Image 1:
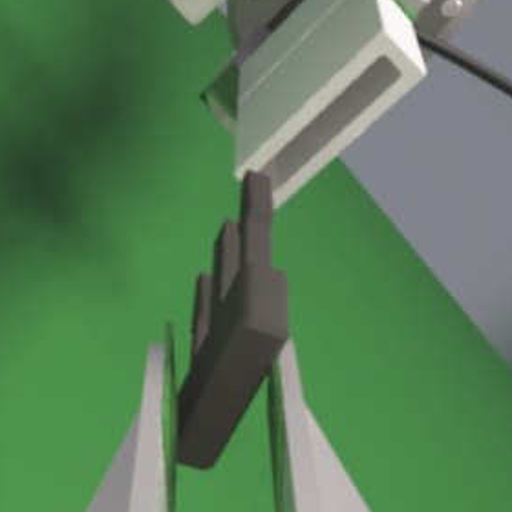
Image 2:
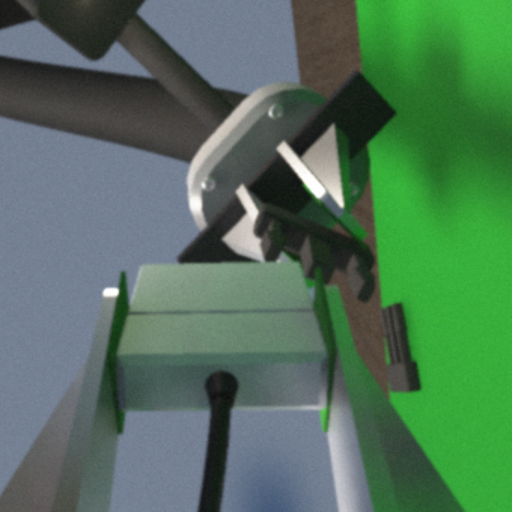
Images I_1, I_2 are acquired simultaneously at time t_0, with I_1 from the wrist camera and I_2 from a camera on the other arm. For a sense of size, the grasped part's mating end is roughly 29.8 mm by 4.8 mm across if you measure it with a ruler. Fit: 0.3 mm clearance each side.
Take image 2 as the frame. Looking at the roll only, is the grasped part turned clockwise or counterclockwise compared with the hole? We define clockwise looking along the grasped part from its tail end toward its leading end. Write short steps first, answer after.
Across its leading end, its midline runs from [267, 251] to [371, 294]
Matched to the hole, that would run from [262, 273] to [377, 273]
So it's rolled about 23° counterclockwise
Answer: Counterclockwise
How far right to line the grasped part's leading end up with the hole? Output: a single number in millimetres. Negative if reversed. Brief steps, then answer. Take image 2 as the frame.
Leading end at [319, 273], hole at [220, 285]
Gap along the axis ≈ 7.4 mm
Pushed straight in, it lands at [323, 283]
Its miss has a component of 101.6 px right
Scale that way ≈ 4.43 px/mm
Offset = 101.6 / 4.43 = 22.9 mm
Answer: -22.9
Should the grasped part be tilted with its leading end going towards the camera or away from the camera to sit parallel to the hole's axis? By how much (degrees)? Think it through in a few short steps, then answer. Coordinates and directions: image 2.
Leading end at [319, 273]
30 mm back along its center line: [314, 246]
If it were straight, that would be at [306, 238]
The difference has a component of 9.0 px away from the camera
At about 3.57 px/mm, that's 9.0 / 3.57 = 2.5 mm
Its tail end leans asin(2.5 / 30) = 5° that way, so its leading end points towards the camera
Answer: Away, 5 degrees
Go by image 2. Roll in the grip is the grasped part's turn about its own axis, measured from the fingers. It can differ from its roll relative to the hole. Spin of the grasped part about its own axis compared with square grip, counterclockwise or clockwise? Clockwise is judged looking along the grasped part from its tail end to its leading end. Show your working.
Across its leading end, its midline runs from [267, 251] to [371, 294]
Square in the fingers, that would run from [279, 233] to [358, 311]
So it's rolled about 22° clockwise
Answer: Clockwise
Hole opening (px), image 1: [325, 126]
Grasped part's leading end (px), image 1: [231, 232]
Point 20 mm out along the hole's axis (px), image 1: [331, 180]
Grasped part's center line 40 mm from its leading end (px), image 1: [225, 386]
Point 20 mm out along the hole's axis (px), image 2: [220, 259]
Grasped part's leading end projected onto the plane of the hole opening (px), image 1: [232, 212]
